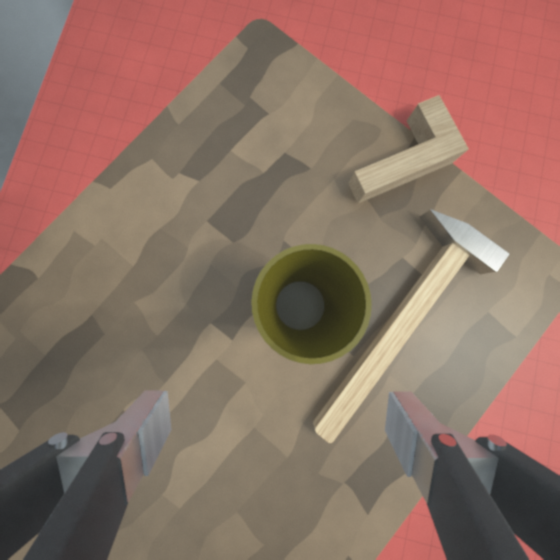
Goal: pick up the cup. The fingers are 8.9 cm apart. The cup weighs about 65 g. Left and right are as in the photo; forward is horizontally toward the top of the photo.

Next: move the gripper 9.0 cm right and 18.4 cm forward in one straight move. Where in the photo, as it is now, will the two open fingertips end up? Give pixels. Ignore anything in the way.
(372, 12) and (555, 14)

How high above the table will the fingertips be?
15.0 cm

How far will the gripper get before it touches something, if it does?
All the way

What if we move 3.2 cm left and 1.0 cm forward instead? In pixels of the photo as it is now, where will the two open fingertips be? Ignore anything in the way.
(94, 384) and (309, 385)

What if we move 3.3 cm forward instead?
(173, 328) and (383, 329)
